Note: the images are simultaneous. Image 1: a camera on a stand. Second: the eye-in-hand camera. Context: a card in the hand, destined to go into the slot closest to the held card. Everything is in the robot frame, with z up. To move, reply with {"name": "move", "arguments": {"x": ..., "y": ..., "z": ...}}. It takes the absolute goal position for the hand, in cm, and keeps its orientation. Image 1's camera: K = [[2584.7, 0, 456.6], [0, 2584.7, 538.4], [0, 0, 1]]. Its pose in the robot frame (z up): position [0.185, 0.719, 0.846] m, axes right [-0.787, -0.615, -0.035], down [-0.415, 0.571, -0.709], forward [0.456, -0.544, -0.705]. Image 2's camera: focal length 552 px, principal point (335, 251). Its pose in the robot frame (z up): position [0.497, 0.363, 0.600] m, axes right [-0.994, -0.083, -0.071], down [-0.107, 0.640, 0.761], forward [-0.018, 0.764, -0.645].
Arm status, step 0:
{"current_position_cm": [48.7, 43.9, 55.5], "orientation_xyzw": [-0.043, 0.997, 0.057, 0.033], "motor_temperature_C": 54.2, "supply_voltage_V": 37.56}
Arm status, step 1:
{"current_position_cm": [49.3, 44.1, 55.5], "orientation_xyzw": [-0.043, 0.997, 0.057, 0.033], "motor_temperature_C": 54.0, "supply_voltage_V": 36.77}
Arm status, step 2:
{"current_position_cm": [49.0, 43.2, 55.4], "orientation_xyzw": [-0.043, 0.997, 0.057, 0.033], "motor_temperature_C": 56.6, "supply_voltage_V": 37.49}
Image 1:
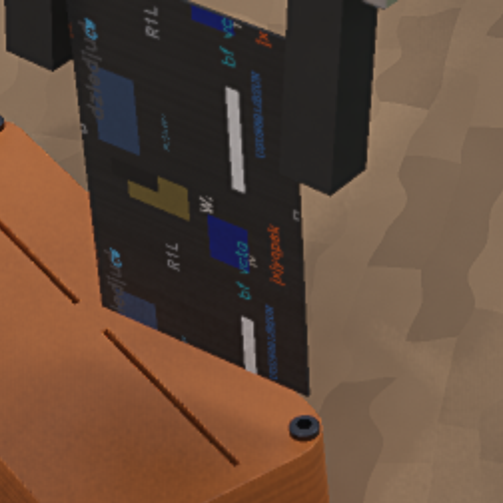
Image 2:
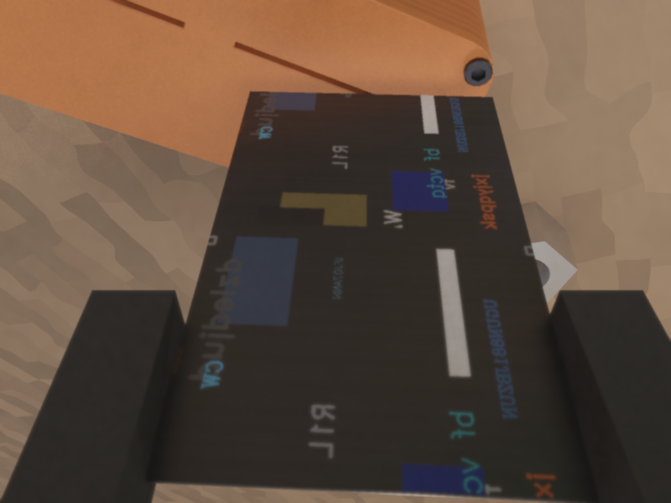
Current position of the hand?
[49.0, 43.2, 55.4]

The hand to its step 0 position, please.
{"name": "move", "arguments": {"x": 48.7, "y": 43.9, "z": 55.5}}

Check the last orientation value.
[-0.043, 0.997, 0.057, 0.033]

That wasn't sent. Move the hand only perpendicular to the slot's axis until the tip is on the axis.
{"name": "move", "arguments": {"x": 49.6, "y": 43.8, "z": 55.4}}
